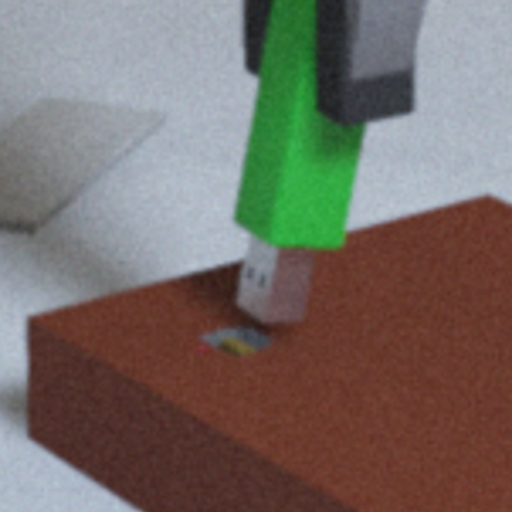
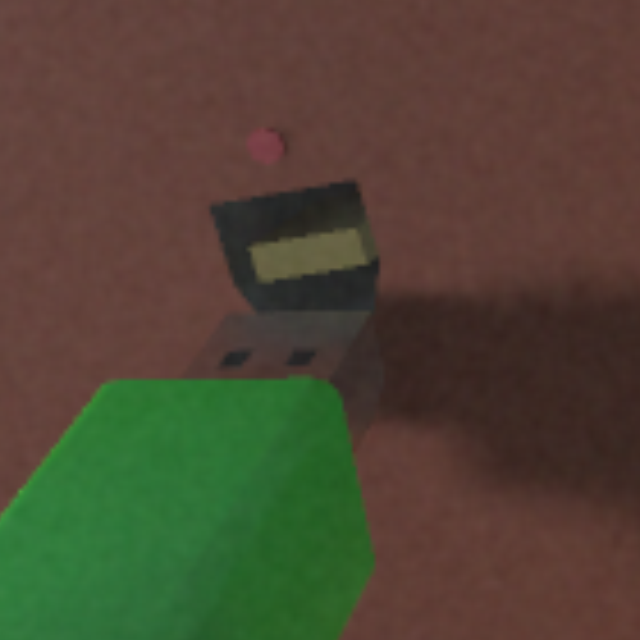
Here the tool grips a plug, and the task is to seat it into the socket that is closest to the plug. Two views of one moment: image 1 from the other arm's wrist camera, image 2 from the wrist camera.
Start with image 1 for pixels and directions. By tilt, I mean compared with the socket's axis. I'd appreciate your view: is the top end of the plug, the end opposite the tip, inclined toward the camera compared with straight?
No

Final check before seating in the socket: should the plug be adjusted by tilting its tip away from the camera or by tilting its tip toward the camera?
It should be adjusted by tilting its tip 7° away from the camera.

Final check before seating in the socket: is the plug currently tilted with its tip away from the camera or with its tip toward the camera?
It is tilted with its tip 7° toward the camera.

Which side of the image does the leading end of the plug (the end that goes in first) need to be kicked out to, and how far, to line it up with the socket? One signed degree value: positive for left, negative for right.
-9°

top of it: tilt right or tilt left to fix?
left

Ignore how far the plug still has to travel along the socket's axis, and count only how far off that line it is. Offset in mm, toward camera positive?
-3.5 mm

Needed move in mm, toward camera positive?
3.5 mm

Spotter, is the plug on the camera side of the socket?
No

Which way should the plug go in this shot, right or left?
It should go left.

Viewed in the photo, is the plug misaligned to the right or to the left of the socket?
Right

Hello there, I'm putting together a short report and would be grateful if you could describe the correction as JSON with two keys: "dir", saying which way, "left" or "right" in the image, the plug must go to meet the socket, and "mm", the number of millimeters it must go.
{"dir": "left", "mm": 4.5}
